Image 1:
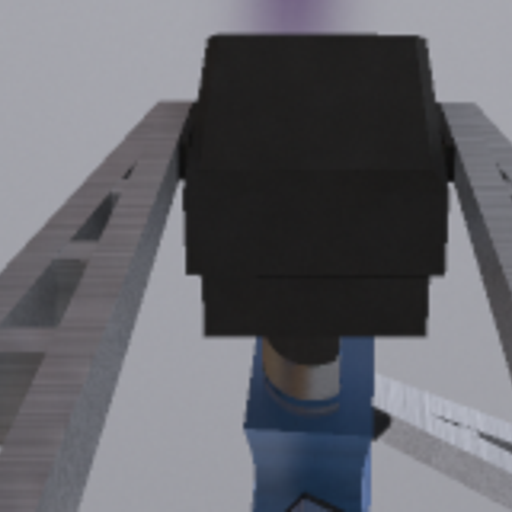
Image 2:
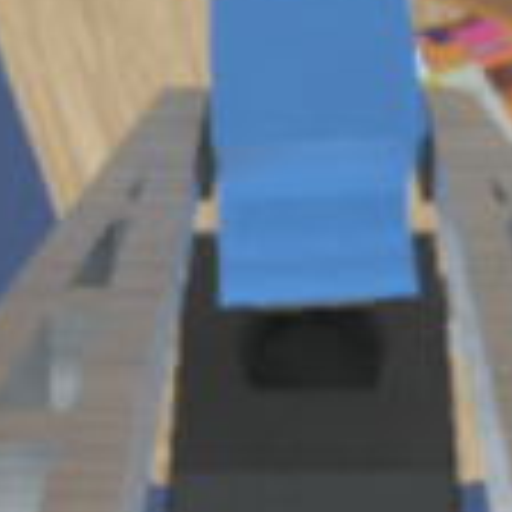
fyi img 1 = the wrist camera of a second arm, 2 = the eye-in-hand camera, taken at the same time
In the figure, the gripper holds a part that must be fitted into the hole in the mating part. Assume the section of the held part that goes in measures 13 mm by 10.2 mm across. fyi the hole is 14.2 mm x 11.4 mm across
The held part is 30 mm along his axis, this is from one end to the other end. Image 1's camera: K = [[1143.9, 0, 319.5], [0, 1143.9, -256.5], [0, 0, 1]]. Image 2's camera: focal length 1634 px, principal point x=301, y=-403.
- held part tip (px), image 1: x=312, y=325
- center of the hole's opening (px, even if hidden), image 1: x=315, y=255
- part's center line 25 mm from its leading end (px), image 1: x=312, y=465
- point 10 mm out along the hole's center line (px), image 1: x=315, y=316
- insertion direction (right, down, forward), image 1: [0.01, -0.94, -0.34]
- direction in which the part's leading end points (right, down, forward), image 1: [0.01, -0.94, -0.34]
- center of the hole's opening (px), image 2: x=313, y=344
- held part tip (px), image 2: x=313, y=272
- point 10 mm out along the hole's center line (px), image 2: x=313, y=284
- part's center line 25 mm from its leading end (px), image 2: x=312, y=98
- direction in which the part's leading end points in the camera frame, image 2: [0.01, 0.82, 0.57]
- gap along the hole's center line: 11.4 mm
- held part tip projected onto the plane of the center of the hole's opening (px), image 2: x=313, y=341
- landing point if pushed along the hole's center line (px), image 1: x=313, y=255
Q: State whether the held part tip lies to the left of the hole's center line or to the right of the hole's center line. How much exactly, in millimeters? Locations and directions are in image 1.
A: left, 0.3 mm
